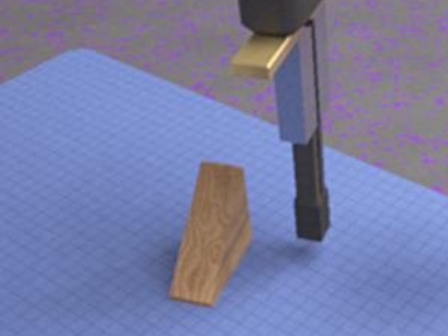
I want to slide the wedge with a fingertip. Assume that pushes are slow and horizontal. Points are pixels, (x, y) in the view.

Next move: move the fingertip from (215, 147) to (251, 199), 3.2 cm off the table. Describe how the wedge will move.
It slides, and turns clockwise by about 25° (seen from above).
